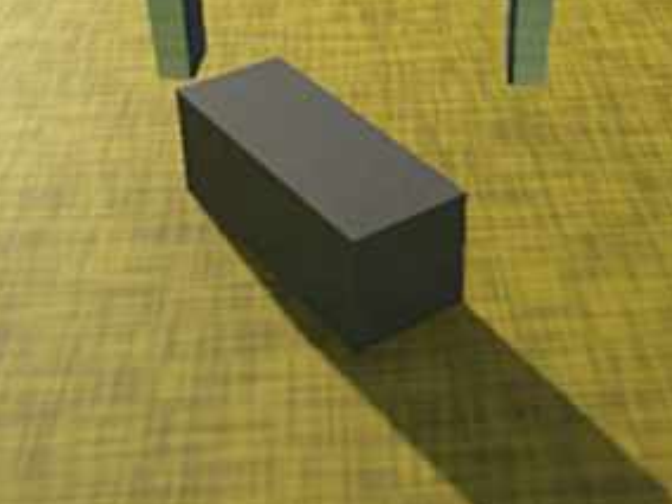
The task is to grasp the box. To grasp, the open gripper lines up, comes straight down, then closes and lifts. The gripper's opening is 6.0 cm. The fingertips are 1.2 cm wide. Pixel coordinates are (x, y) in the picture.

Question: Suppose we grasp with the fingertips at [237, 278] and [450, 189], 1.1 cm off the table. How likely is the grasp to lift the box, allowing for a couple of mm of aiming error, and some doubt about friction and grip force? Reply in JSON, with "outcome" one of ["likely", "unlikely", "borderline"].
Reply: {"outcome": "likely"}
